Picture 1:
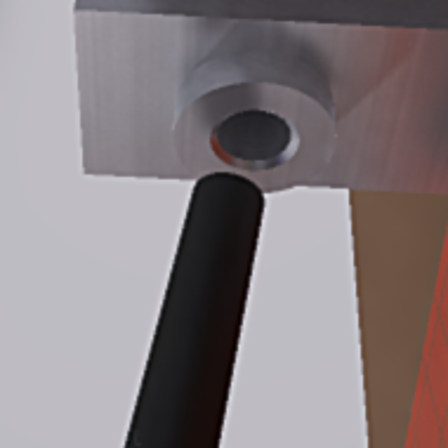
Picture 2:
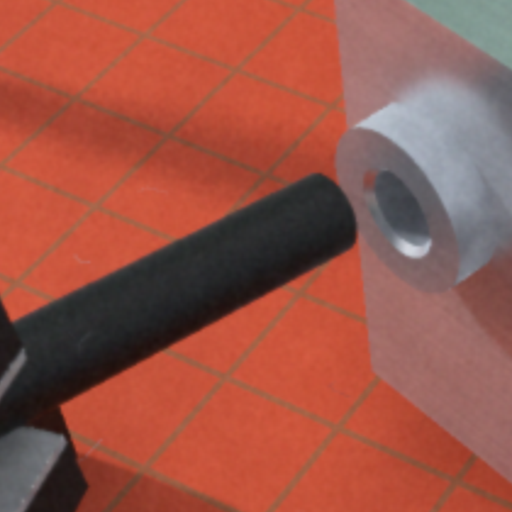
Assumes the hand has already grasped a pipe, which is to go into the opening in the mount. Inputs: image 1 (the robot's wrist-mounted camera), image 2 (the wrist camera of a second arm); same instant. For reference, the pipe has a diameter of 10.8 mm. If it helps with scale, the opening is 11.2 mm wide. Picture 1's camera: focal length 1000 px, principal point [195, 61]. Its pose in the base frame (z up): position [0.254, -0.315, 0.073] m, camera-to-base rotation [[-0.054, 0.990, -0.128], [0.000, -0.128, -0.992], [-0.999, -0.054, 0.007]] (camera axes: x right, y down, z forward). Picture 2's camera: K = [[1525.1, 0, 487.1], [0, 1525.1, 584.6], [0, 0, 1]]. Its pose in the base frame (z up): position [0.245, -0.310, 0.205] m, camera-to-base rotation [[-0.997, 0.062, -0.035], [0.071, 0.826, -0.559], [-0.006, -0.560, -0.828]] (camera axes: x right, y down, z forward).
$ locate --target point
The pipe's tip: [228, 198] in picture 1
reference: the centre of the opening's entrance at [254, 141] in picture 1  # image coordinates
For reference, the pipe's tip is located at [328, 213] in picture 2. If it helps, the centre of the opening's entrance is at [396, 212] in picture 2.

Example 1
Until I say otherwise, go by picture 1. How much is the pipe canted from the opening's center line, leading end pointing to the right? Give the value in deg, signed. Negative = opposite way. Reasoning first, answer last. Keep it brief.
Leading end at [228, 198]
30 mm back along its center line: [187, 378]
If it were straight, that would be at [224, 387]
The difference has a component of 36.6 px to the left
At about 8.14 px/mm, that's 36.6 / 8.14 = 4.5 mm
Its back end leans asin(4.5 / 30) = 9° that way, so its leading end points to the right
Answer: 9
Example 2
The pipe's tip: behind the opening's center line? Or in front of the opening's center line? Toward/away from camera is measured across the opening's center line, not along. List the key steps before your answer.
Picture 1: leading end at [228, 198], opening at [254, 141]
Picture 2: leading end at [328, 213], opening at [396, 212]
Let g be the gap along the axis, d the offset away from picture 1's camera, and s the offset to the right in picture 1
s ≈ -3.7 mm
In picture 1 it looks 8.3 mm out along the axis: 0.73 g + 0.68 d + 0.01 s = 8.3
In picture 2 it looks -4.6 mm across the axis (down is positive): -0.72 d + 0.69 s = -4.6
Solving: g = 8.8 mm, d = 2.8 mm
Answer: behind
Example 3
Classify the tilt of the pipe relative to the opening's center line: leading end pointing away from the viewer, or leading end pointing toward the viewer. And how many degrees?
away, 3 degrees
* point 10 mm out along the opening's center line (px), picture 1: [254, 192]
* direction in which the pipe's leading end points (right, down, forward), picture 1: [0.19, -0.63, 0.75]
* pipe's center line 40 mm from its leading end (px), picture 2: [73, 344]
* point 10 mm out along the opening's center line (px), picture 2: [339, 250]
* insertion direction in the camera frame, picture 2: [0.72, -0.58, 0.39]
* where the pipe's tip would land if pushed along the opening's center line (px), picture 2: [379, 180]
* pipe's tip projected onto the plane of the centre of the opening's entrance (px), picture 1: [229, 153]
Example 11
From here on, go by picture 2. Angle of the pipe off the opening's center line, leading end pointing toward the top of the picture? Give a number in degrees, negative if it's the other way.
-4
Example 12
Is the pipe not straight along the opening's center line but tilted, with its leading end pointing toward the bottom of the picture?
yes
